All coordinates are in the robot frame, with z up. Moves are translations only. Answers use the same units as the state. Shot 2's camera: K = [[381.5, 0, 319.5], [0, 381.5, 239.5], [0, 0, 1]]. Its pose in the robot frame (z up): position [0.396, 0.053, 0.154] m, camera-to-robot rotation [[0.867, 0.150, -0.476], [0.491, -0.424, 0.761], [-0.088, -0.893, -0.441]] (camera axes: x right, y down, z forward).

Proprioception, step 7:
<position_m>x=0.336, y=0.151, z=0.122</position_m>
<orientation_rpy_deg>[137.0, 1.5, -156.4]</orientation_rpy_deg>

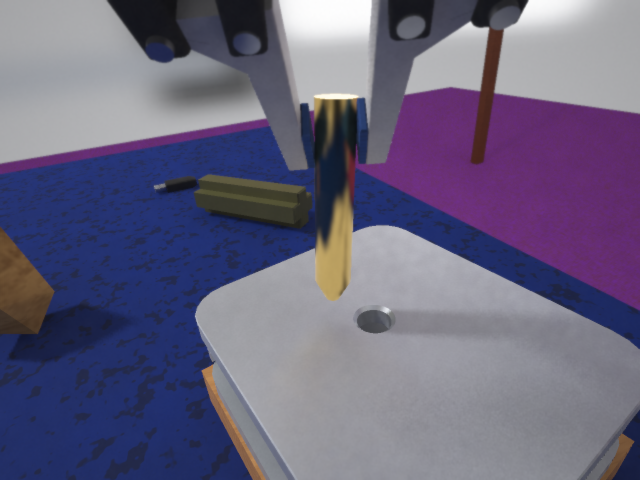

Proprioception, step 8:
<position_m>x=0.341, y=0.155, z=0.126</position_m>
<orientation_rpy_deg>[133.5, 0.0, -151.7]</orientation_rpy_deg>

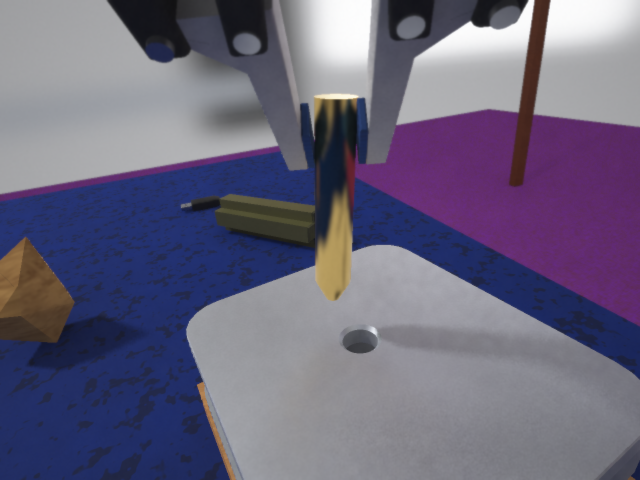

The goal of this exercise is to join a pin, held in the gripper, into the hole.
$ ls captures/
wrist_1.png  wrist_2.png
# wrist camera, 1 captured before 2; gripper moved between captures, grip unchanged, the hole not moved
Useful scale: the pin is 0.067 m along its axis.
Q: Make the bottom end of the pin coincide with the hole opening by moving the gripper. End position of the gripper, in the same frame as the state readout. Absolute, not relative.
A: x=0.352, y=0.154, z=0.112
